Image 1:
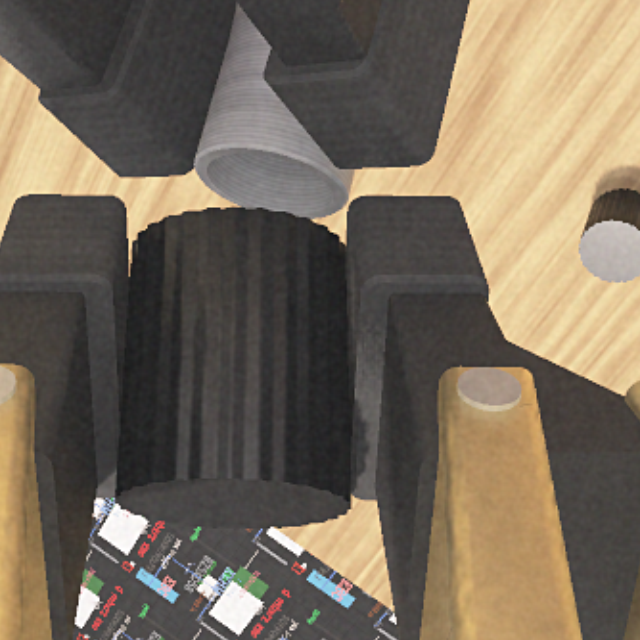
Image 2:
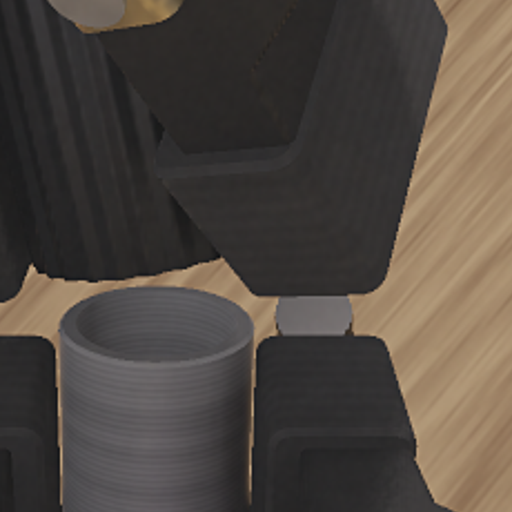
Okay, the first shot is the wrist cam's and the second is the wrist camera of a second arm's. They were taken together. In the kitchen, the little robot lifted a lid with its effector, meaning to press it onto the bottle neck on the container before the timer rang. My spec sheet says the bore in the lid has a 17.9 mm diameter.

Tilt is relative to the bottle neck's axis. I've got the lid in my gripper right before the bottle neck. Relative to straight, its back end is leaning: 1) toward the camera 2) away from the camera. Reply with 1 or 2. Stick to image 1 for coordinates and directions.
1
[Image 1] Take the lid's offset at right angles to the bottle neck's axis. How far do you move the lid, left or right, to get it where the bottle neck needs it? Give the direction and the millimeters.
1.3 mm right
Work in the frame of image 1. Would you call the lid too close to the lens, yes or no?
Yes
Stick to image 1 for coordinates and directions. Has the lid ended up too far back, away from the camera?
No
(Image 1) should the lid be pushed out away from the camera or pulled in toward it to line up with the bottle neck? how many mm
pushed out away from the camera, 1.0 mm
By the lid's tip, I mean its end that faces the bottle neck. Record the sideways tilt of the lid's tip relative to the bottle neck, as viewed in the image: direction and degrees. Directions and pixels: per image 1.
Left, 12°
